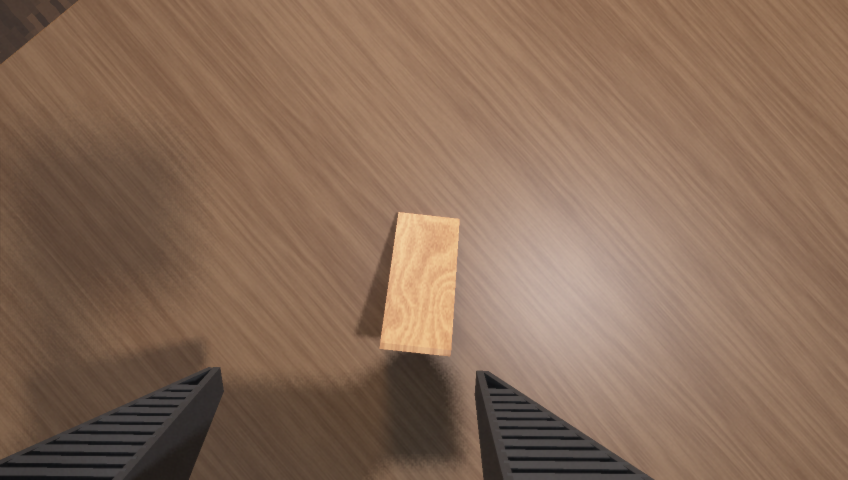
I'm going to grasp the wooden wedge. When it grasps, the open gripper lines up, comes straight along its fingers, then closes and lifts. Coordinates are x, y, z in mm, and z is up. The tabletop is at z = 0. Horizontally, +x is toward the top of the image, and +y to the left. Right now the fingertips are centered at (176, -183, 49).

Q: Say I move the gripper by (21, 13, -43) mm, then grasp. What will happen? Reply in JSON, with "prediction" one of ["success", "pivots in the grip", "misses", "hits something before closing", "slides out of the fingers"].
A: {"prediction": "hits something before closing"}

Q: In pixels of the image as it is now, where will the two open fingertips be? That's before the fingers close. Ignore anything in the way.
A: (231, 295) and (426, 297)

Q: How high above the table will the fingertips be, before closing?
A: 6 mm

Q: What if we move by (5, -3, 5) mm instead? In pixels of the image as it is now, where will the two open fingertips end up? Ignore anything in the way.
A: (228, 363) and (490, 366)
